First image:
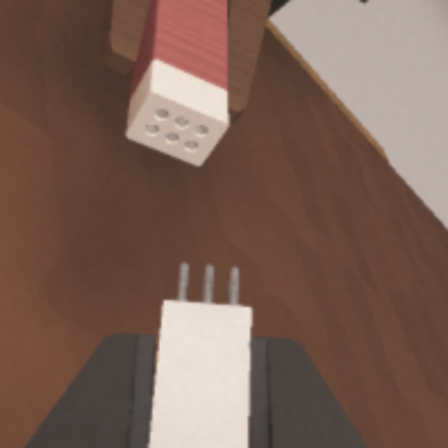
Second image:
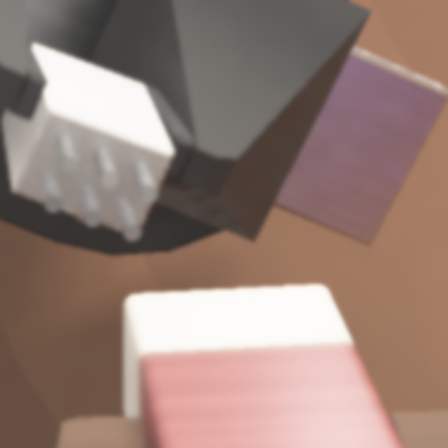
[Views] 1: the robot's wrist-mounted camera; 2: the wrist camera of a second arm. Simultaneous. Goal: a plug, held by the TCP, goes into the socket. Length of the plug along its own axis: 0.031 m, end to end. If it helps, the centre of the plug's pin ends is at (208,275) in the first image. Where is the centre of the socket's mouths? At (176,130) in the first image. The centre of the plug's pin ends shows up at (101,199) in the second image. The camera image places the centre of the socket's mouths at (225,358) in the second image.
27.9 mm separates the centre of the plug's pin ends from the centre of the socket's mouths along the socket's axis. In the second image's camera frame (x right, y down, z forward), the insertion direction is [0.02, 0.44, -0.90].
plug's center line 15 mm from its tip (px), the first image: (202,369)
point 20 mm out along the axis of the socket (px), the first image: (171,222)
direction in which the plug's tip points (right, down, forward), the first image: [0.05, -0.84, 0.55]
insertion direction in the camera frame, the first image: [0.01, -0.79, 0.61]
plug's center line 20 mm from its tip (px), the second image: (81,131)
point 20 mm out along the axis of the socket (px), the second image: (185,239)
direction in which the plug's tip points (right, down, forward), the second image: [0.01, 0.36, -0.93]
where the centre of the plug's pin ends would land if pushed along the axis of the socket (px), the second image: (140,356)
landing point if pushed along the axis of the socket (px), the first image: (210,142)
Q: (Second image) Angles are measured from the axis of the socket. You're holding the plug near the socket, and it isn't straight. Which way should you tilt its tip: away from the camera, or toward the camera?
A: away
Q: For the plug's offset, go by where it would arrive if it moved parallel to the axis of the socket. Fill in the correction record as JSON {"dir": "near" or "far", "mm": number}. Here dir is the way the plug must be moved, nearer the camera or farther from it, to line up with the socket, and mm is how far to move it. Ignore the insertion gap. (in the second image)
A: {"dir": "far", "mm": 1.9}
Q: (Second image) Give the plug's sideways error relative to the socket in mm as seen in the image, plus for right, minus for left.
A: -5.5 mm
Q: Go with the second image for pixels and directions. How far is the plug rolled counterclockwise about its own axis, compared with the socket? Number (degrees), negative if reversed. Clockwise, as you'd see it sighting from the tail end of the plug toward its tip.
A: 24
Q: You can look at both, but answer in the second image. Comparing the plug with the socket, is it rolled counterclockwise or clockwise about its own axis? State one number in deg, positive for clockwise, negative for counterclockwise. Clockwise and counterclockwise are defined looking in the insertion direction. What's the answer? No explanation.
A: -24
